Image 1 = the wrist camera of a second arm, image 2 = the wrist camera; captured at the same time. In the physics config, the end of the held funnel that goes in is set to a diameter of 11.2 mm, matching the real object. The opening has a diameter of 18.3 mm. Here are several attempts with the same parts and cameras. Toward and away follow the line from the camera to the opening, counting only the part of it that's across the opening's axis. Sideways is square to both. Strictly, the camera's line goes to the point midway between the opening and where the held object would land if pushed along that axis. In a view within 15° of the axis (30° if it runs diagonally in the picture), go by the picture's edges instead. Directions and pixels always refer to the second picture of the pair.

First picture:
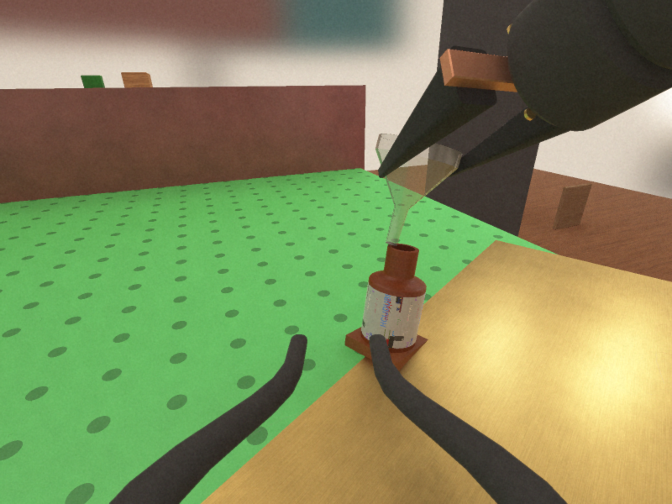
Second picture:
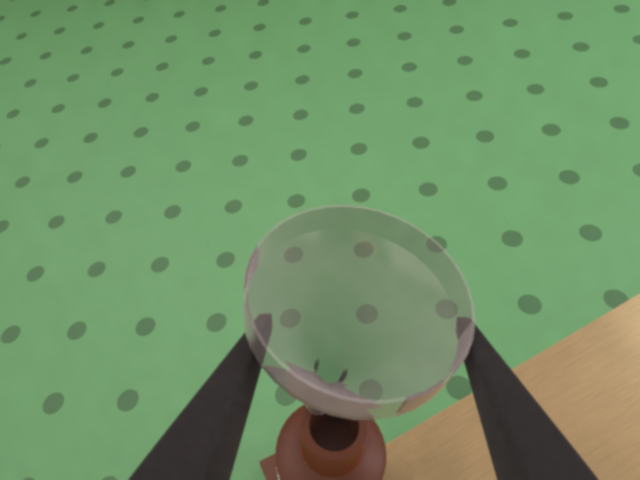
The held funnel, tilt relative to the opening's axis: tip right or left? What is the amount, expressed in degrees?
Left, 8 deg

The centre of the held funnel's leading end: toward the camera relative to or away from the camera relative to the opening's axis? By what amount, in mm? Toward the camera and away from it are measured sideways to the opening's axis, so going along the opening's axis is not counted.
Away, 7.4 mm

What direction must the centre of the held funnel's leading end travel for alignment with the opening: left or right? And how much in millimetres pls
Right, 6.8 mm

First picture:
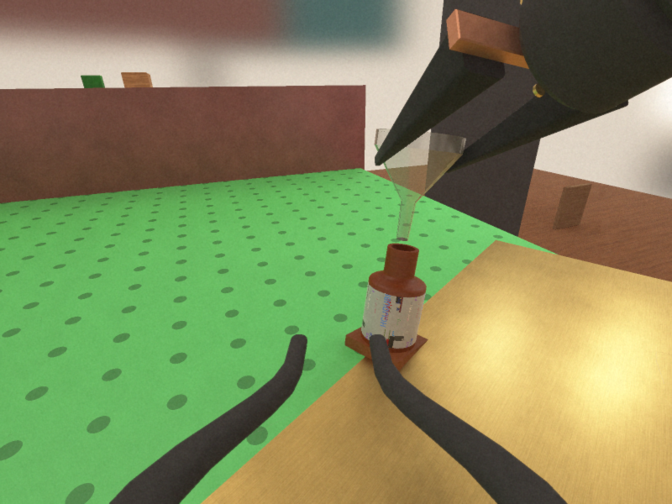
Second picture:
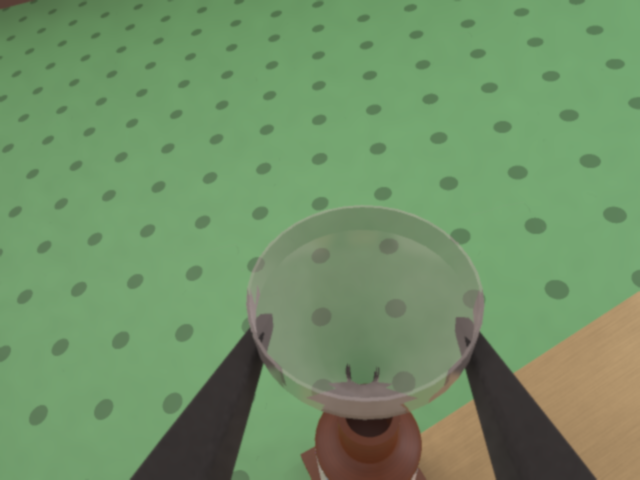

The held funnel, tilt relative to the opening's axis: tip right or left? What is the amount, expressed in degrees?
0 deg

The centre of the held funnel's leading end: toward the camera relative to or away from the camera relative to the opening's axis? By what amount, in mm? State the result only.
Toward, 0.2 mm

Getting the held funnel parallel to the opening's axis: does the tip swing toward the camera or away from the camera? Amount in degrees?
0 deg

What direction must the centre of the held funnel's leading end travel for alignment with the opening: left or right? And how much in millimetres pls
Right, 2.4 mm

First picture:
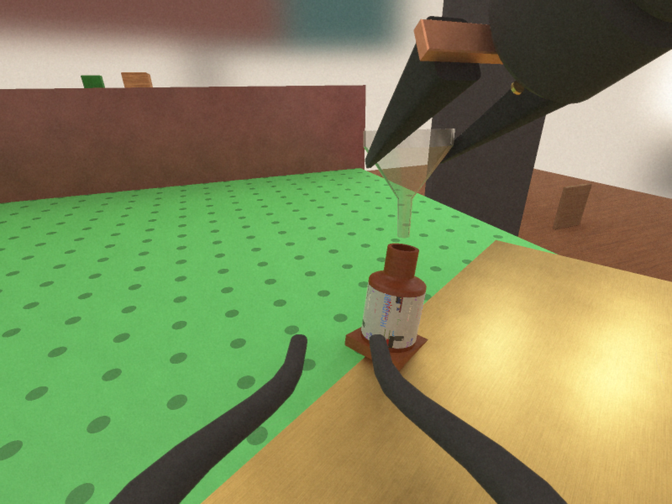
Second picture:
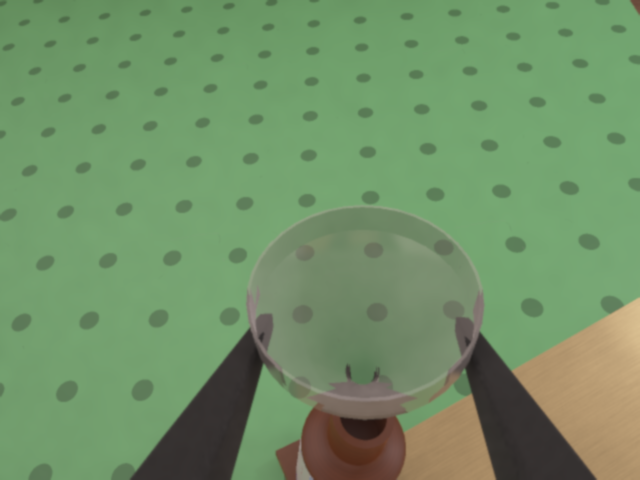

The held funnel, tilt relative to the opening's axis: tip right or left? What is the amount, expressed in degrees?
Right, 8 deg

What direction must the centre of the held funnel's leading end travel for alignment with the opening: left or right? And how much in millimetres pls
Right, 1.6 mm
